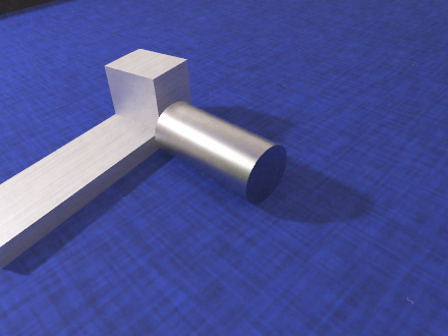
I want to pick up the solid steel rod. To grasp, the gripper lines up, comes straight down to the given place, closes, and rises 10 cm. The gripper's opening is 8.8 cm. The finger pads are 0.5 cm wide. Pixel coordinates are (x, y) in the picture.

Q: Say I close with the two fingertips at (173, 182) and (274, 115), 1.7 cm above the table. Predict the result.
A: It's held firmly, and lifts cleanly.
